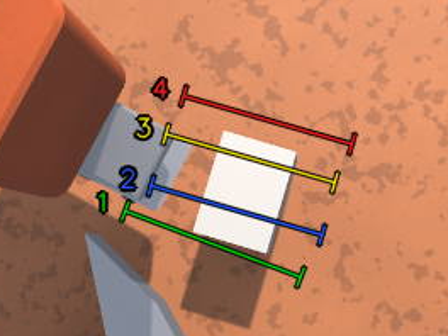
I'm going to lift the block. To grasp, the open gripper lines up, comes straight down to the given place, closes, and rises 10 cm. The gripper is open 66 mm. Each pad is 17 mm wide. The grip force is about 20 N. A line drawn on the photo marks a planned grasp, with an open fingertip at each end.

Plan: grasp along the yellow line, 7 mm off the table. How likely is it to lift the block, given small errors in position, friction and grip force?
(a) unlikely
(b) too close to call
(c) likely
c
